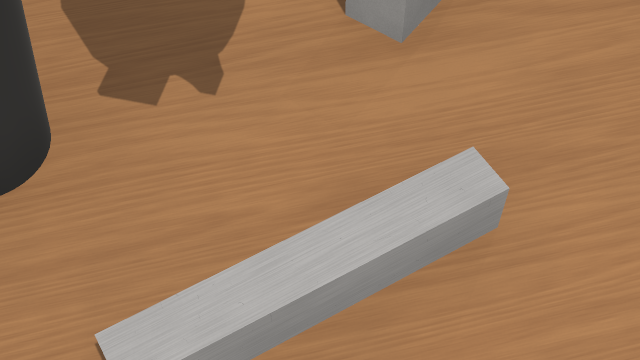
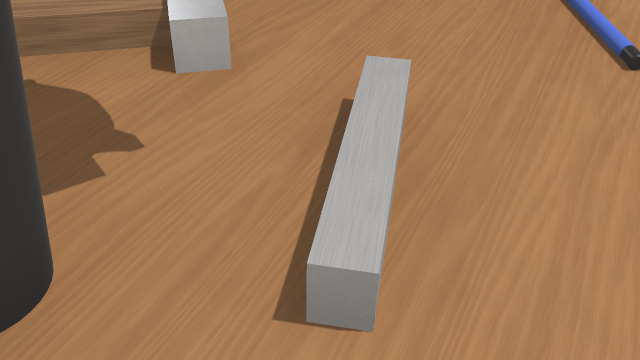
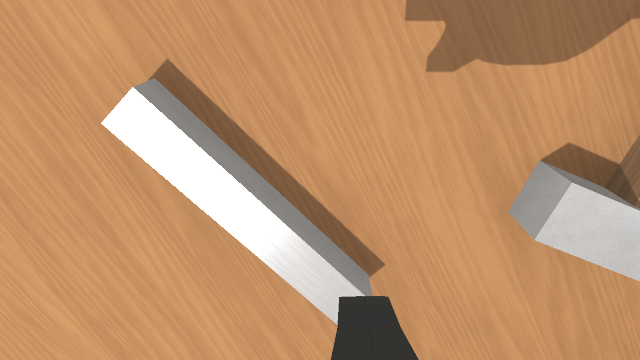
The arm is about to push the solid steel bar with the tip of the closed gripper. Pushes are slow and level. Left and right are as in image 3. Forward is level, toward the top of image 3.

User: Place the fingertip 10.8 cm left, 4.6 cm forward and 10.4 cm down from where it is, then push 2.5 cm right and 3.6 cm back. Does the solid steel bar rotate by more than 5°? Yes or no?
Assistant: No
